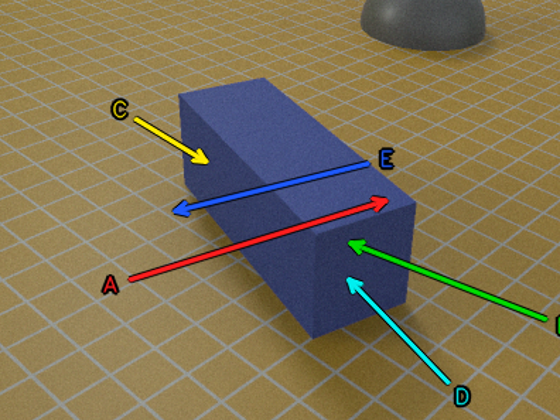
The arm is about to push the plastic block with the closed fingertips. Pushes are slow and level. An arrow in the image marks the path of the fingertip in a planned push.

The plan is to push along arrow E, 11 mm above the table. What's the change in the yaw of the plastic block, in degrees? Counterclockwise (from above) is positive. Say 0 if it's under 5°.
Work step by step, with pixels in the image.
The push goes from [367, 163] to [175, 211].
In the image, it goes mostly left.
The center of mass is at [285, 192]. Projected to the push's height, it's at [285, 210].
The push's line passes above the center of mass.
Pushing left, above the center of mass, turns it counterclockwise.
Answer: 56
